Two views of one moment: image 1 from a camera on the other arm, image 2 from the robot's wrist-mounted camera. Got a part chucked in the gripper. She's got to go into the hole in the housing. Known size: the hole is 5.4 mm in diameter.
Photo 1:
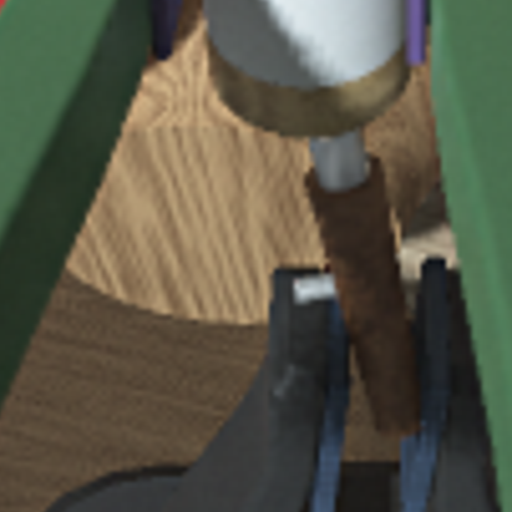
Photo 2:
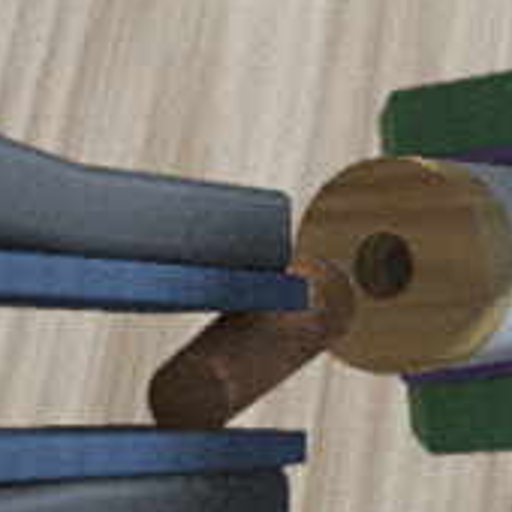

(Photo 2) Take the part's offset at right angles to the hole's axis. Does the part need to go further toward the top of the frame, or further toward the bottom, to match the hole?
Further toward the top

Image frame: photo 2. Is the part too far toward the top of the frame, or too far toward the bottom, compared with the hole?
Too far toward the bottom

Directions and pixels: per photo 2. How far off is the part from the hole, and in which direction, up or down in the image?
1.6 mm down

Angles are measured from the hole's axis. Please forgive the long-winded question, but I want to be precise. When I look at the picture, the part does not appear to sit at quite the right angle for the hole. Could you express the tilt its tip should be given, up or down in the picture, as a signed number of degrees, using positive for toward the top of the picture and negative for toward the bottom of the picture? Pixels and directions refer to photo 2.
-10°

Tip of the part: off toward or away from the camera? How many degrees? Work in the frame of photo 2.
Away, 18°

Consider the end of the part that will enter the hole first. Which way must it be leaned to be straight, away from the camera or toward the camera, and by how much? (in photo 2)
Toward the camera, 18°

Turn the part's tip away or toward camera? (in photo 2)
toward
